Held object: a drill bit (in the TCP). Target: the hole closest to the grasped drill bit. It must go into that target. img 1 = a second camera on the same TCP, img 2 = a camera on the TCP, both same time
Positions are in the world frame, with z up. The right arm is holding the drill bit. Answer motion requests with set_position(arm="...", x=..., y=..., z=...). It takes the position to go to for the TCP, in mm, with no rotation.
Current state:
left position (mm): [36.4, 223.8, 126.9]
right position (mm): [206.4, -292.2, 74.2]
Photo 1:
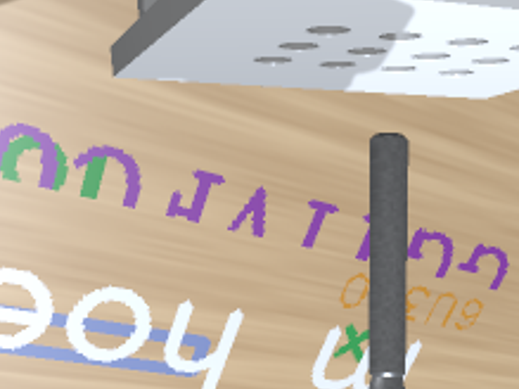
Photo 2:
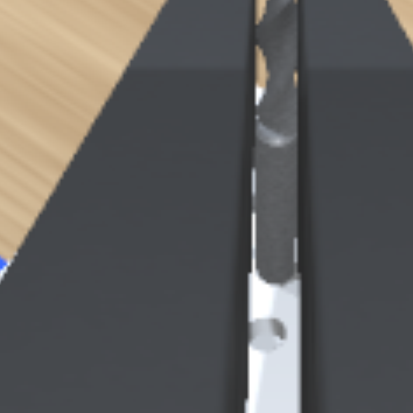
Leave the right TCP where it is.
set_position(arm="right", x=206.4, y=-292.2, z=74.2)
